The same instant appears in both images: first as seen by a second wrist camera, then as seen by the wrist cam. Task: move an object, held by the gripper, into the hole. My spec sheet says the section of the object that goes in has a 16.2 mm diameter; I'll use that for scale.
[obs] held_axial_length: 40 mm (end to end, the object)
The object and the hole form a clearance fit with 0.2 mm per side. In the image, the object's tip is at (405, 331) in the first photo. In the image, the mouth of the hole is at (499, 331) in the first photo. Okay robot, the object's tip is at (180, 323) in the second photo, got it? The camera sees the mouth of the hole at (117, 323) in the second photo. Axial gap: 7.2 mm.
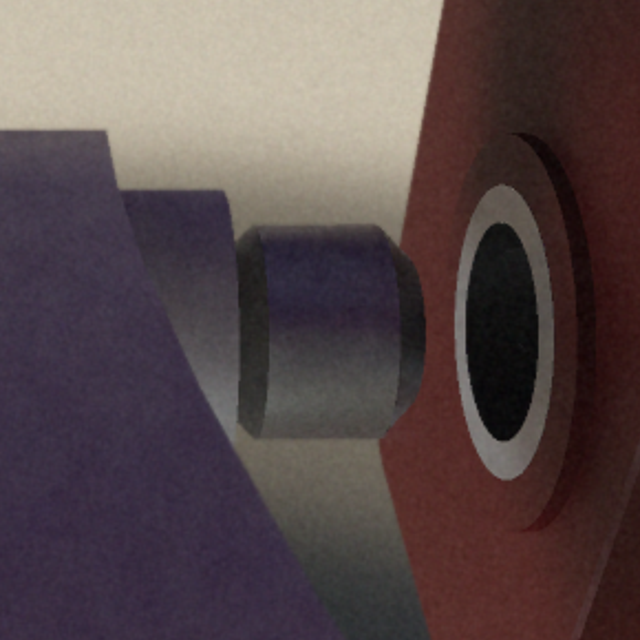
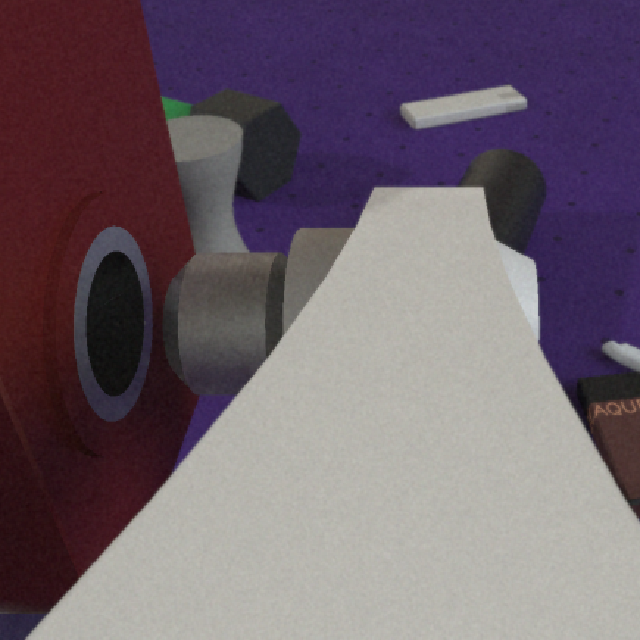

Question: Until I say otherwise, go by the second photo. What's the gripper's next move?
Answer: It's lined up and straight, so slide it straight in.
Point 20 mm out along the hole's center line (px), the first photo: (236, 332)
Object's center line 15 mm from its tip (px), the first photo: (207, 331)
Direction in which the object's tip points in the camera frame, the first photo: [1.00, 0.00, 0.00]
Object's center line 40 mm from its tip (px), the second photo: (530, 322)
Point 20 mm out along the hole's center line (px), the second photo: (292, 323)
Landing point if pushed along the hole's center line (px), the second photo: (117, 323)
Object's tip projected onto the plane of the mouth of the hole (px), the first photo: (499, 330)
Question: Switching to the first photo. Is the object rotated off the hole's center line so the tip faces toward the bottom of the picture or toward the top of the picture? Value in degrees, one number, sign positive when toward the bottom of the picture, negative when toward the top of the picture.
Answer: 0
